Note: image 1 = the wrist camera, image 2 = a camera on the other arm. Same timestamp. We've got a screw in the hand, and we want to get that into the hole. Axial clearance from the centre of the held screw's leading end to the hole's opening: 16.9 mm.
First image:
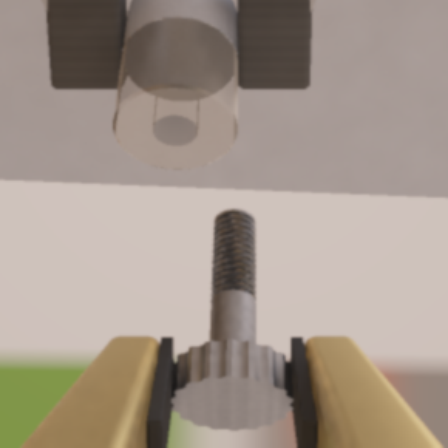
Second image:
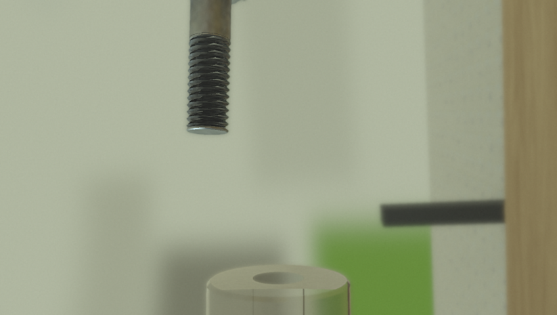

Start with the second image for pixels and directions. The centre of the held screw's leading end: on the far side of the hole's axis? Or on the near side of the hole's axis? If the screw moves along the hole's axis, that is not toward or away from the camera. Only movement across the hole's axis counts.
near side

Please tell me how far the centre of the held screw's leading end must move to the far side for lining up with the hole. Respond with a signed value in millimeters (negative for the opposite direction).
2.0

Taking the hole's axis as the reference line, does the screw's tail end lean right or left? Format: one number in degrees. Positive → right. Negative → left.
1

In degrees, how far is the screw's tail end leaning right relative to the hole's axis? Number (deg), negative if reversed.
1

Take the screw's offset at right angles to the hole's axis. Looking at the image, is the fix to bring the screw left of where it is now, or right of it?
The fix is to bring it right.

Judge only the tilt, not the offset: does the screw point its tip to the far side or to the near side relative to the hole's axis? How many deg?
near side, 1 degree

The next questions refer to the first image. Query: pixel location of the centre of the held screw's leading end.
(234, 220)

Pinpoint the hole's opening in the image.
(175, 131)

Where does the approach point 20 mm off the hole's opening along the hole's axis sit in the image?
(166, 258)

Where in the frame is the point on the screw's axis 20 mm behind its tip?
(232, 387)

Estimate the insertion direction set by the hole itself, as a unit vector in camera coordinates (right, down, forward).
[0.00, -0.68, 0.73]

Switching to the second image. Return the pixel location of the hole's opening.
(278, 277)

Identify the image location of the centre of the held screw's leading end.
(207, 132)

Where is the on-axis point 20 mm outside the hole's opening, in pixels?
(277, 110)

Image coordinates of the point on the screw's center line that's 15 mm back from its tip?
(210, 6)

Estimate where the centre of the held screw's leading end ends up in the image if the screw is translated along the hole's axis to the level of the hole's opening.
(206, 283)

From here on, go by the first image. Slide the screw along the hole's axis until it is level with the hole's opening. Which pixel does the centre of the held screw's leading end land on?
(234, 115)
